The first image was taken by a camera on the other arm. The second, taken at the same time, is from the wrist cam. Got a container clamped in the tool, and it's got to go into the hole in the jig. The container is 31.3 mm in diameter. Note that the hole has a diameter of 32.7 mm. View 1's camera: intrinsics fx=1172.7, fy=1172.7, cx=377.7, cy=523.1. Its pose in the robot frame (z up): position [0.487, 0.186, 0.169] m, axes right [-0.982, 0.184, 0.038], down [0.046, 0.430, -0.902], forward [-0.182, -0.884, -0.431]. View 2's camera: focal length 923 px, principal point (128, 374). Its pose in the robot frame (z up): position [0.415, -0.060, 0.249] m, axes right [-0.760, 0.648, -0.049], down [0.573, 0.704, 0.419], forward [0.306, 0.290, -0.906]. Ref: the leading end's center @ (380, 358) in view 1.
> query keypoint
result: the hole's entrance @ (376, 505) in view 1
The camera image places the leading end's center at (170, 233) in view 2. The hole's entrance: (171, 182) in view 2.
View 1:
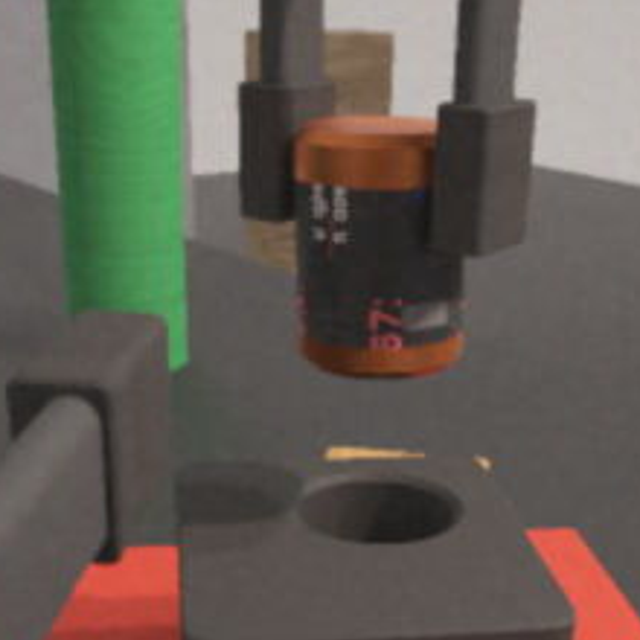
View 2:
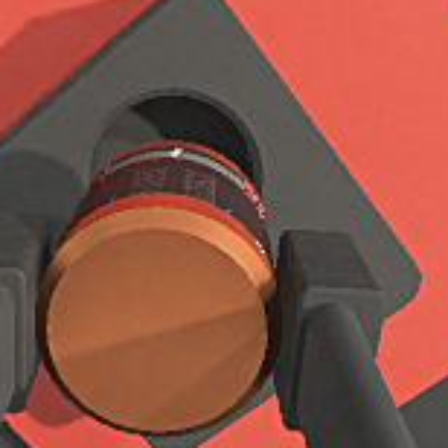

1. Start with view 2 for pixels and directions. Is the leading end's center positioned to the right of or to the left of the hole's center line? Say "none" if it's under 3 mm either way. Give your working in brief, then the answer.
Leading end at (170, 233), hole at (171, 182)
Gap along the axis ≈ 31.8 mm
Pushed straight in, it lands at (171, 188)
Its miss has a component of 0.7 px right
Scale that way ≈ 5.09 px/mm
Offset = 0.7 / 5.09 = 0.1 mm
Answer: none
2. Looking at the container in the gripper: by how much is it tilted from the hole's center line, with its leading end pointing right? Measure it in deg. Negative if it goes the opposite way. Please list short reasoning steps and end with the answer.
Leading end at (170, 233)
30 mm back along its center line: (161, 298)
If it were straight, that would be at (168, 295)
The difference has a component of 7.3 px left
At about 7.34 px/mm, that's 7.3 / 7.34 = 1.0 mm
Its rear end leans asin(1.0 / 30) = 2° that way, so its leading end points right
Answer: 2
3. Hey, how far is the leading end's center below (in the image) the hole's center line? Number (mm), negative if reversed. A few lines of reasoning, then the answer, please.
Leading end at (170, 233), hole at (171, 182)
Gap along the axis ≈ 31.8 mm
Pushed straight in, it lands at (171, 188)
Its miss has a component of 5.7 px toward the bottom of the picture
Scale that way ≈ 5.06 px/mm
Offset = 5.7 / 5.06 = 1.1 mm
Answer: 1.1
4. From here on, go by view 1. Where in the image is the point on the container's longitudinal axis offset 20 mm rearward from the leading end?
(380, 254)
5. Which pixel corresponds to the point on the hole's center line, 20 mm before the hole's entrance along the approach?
(380, 413)
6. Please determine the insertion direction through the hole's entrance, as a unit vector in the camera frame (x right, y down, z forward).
[-0.04, 0.90, 0.43]
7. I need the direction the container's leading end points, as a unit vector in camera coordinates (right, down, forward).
[0.00, 0.90, 0.43]
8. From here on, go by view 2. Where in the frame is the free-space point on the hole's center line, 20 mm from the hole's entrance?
(170, 208)
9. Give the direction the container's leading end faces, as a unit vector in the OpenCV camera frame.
[0.08, -0.43, 0.90]
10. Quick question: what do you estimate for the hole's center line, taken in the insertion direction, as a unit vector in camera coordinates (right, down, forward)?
[0.05, -0.42, 0.91]
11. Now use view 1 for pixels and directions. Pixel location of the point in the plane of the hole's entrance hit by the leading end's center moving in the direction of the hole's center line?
(374, 507)
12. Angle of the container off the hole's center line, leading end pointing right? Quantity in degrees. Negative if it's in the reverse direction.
2
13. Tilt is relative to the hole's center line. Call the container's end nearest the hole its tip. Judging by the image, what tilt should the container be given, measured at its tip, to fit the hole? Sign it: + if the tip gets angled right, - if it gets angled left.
-2°
